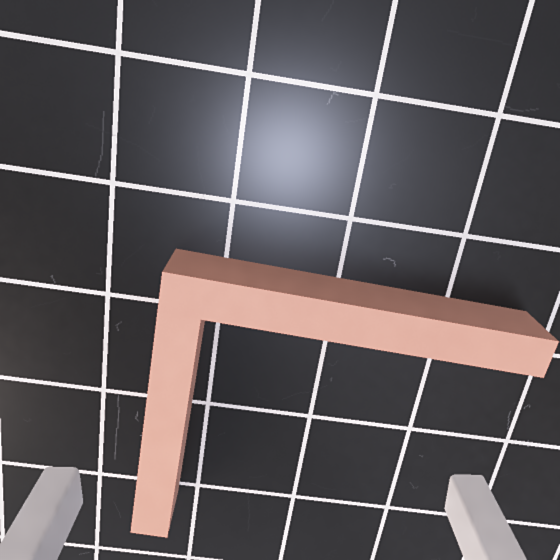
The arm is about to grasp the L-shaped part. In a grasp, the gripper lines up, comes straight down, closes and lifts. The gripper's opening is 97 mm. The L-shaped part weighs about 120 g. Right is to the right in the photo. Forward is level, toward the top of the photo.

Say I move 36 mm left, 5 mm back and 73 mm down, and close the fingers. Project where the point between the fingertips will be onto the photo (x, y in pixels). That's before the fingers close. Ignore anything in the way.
(178, 366)

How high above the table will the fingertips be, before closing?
32 mm

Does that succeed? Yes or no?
No

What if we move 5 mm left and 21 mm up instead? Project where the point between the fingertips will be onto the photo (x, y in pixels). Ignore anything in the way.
(242, 554)

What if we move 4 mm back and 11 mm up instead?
(264, 531)
